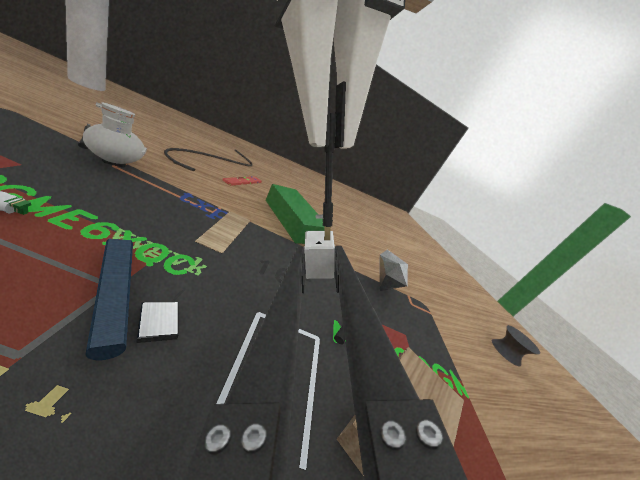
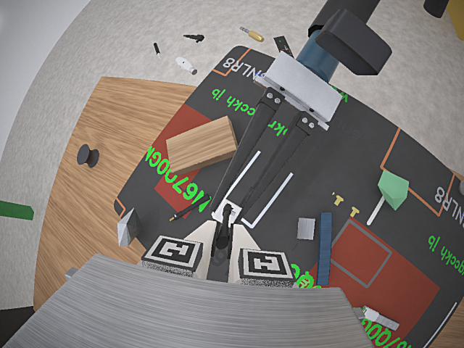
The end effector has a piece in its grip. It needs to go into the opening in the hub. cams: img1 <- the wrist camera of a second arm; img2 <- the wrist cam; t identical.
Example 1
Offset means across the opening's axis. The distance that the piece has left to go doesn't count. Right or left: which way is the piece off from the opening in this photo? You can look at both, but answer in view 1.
It's off to the right.

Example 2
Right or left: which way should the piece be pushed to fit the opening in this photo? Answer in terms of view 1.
It should be pushed to the left.

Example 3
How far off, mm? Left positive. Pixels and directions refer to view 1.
-5.0 mm

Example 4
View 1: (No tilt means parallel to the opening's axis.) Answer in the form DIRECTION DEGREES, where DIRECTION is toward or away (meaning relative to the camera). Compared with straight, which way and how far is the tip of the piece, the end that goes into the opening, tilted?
toward 17

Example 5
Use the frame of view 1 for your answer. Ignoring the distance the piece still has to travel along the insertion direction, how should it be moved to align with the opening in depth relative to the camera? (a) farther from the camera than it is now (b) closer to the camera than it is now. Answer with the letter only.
a

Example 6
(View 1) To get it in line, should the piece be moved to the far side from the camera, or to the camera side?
To the far side from the camera, 1.7 mm.

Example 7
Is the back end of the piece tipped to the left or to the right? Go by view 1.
right

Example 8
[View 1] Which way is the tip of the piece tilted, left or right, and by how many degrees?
Left, 2 degrees

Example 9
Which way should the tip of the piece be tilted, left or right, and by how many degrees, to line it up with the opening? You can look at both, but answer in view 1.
Right, 2 degrees
